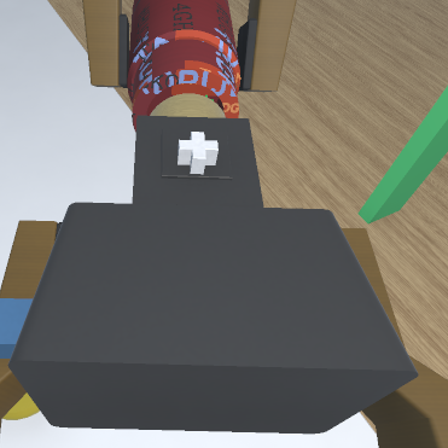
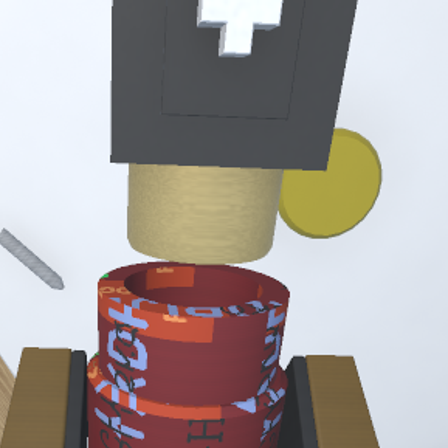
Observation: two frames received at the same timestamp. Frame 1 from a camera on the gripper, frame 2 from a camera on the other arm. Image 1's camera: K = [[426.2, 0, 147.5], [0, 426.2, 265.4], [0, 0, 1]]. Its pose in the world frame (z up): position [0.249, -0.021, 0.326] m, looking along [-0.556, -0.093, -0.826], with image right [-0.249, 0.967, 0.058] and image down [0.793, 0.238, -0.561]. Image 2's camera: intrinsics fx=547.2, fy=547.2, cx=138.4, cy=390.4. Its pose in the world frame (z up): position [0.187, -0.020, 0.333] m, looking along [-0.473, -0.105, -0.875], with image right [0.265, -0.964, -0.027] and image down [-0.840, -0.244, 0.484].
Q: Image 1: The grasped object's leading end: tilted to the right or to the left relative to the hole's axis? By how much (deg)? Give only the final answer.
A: 0 degrees
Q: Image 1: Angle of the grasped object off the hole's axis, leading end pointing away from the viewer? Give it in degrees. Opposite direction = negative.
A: 0
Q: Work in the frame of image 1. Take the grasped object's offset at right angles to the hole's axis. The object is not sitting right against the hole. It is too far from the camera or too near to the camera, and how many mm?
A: Too near to the camera, by 1.8 mm.
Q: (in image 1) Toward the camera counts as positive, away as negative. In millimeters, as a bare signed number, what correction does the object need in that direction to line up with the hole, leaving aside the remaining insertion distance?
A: -1.8
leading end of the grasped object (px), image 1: (186, 126)
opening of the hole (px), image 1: (185, 118)
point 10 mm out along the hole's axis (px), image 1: (186, 148)
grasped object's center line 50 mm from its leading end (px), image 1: (195, 346)
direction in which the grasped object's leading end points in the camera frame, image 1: [0.02, -0.84, 0.55]
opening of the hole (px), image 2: (192, 284)
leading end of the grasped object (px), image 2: (198, 246)
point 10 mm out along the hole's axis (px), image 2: (199, 201)
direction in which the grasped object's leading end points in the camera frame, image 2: [-0.04, 0.88, 0.47]
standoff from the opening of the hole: 5.2 mm
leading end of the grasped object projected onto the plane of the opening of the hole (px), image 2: (195, 289)
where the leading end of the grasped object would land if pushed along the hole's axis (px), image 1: (185, 111)
